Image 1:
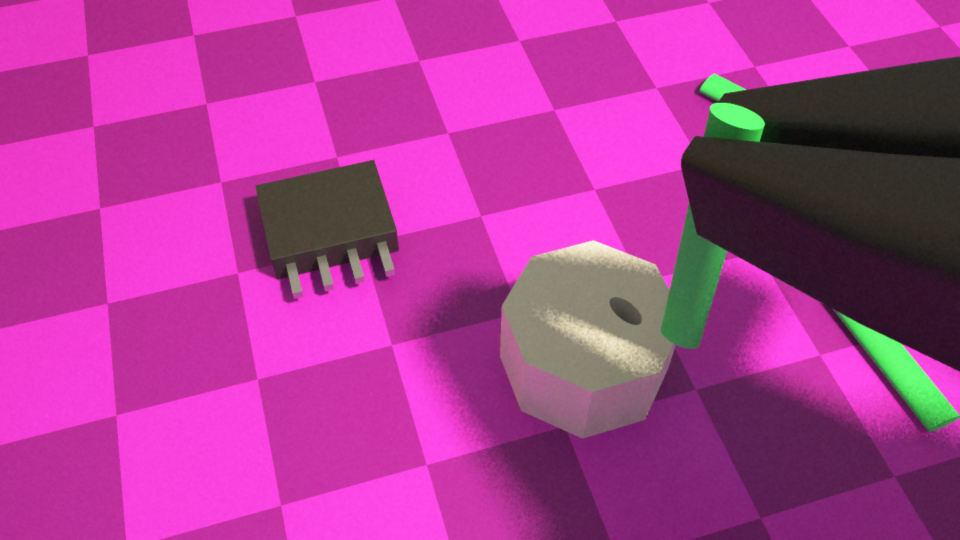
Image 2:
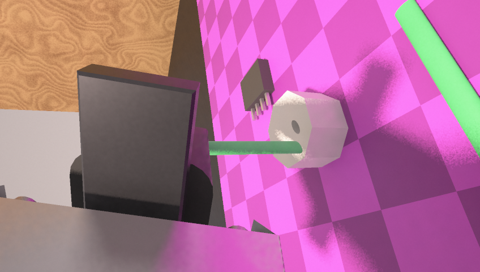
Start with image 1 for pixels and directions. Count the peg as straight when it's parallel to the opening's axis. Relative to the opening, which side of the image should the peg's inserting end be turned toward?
Left

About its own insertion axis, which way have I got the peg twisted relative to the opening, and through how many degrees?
Counterclockwise, through 17 degrees.

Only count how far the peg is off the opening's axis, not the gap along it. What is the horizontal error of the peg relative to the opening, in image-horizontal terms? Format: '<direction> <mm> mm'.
right 12.8 mm

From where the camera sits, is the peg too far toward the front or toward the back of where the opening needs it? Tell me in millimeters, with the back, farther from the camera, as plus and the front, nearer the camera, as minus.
-7.2 mm

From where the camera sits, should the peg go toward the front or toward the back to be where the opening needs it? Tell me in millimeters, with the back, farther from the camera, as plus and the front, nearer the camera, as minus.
+7.2 mm
